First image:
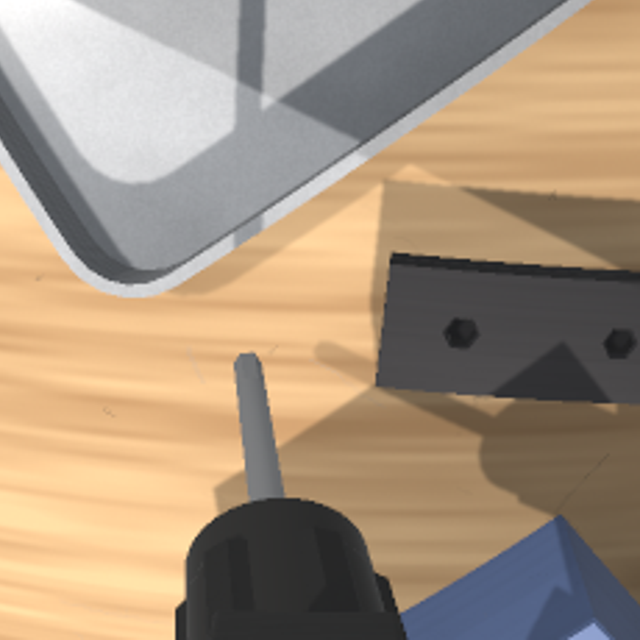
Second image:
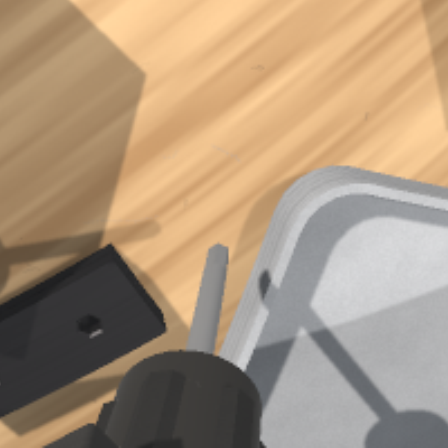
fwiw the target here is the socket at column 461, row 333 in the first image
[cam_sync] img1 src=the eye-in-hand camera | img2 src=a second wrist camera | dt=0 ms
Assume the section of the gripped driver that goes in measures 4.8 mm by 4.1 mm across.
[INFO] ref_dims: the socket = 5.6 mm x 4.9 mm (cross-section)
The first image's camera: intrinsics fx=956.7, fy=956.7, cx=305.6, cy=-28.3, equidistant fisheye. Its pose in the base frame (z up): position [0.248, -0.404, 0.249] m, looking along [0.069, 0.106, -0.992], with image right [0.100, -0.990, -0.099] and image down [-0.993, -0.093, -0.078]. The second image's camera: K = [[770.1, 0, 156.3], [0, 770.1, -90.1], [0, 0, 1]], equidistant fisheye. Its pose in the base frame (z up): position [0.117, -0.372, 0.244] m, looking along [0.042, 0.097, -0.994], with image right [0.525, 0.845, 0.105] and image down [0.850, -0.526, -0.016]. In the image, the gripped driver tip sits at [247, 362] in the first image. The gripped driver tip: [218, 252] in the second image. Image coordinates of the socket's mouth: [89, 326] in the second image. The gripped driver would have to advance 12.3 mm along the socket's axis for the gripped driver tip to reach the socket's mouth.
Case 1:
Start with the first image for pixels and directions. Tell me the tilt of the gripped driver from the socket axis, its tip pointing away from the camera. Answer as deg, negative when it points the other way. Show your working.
Tip at [247, 362]
50 mm back along its center line: [272, 537]
If it were straight, that would be at [182, 489]
The difference has a component of 37.6 px away from the camera
At about 6.84 px/mm, that's 37.6 / 6.84 = 5.5 mm
Its rear end leans asin(5.5 / 50) = 6° that way, so its tip points towards the camera
Final answer: -6
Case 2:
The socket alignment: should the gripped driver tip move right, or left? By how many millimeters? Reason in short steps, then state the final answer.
Tip at [247, 362], socket at [461, 333]
Gap along the axis ≈ 12.3 mm
Pushed straight in, it lands at [258, 341]
Its miss has a component of 200.2 px left
Scale that way ≈ 5.57 px/mm
Offset = 200.2 / 5.57 = 35.9 mm
Final answer: Right, 35.9 mm
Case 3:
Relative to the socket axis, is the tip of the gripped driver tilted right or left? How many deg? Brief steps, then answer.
Tip at [247, 362]
50 mm back along its center line: [272, 537]
If it were straight, that would be at [182, 489]
The difference has a component of 94.8 px right
At about 8.23 px/mm, that's 94.8 / 8.23 = 11.5 mm
Its rear end leans asin(11.5 / 50) = 13° that way, so its tip points left
Final answer: Left, 13°
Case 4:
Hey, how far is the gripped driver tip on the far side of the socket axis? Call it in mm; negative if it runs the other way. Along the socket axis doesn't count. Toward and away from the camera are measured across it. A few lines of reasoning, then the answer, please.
The first image: tip at [247, 362], socket at [461, 333]
The second image: tip at [218, 252], socket at [89, 326]
Let g be the gap along the axis, d the offset away from the first image's camera, and s the offset to the right in the first image
s ≈ -36.0 mm
In the first image it looks -1.7 mm out along the axis: 0.3 g + 0.9 d + 0.33 s = -1.7
In the second image it looks -14.3 mm out along the axis: 0.5 g - 0.76 d + 0.42 s = -14.3
Solving: g = 12.5 mm, d = 7.1 mm
Final answer: +7.1
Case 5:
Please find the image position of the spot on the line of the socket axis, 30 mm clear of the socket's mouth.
[472, 390]
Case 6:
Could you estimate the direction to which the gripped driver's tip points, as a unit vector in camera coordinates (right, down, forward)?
[-0.12, -0.06, 0.99]
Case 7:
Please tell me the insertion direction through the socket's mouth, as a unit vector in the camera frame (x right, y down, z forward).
[0.10, 0.08, 0.99]
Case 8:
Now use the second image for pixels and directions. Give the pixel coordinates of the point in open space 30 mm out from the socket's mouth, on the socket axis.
[93, 396]
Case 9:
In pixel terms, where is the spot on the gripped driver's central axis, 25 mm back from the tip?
[208, 308]
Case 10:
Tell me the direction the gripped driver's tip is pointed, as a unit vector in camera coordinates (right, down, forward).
[0.15, 0.00, 0.99]
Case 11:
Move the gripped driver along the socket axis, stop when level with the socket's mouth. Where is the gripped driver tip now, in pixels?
[209, 230]
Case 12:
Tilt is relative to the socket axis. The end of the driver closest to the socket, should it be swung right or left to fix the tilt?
It should be swung left.
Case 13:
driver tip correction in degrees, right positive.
-15
